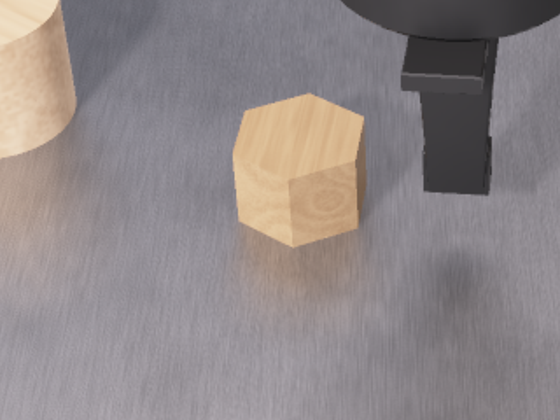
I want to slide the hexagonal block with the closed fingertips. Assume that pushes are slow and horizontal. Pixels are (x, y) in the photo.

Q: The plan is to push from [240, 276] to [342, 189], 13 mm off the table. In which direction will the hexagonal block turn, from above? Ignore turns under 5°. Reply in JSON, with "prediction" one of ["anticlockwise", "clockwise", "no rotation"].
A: {"prediction": "anticlockwise"}
